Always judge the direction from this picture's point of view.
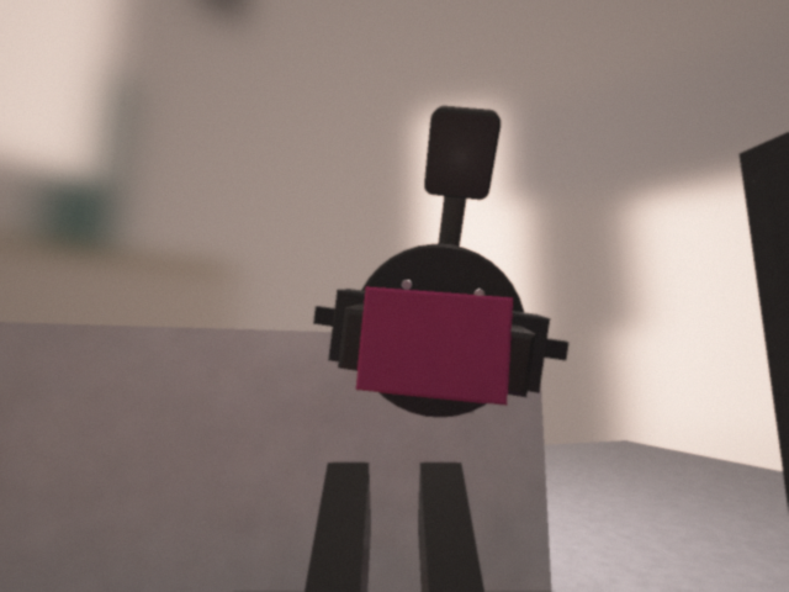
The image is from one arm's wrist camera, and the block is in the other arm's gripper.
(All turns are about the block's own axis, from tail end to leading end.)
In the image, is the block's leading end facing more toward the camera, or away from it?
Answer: Toward
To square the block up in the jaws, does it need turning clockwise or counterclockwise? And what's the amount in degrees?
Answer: 3 degrees clockwise
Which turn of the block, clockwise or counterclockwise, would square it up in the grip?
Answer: Clockwise
